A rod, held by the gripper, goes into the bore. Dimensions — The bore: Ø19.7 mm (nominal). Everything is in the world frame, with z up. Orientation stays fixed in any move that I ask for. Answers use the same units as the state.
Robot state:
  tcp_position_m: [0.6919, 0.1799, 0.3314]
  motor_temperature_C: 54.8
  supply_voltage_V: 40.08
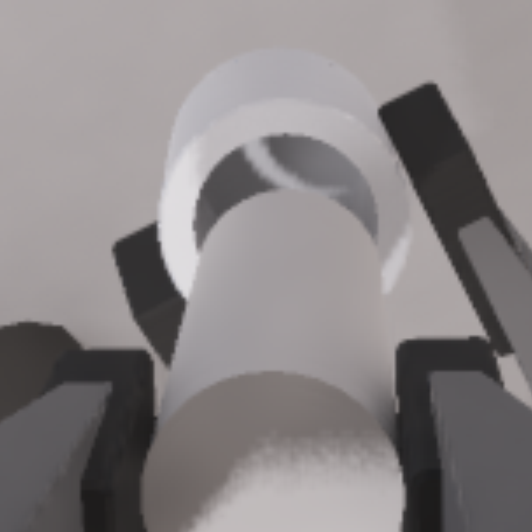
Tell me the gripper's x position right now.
0.6919
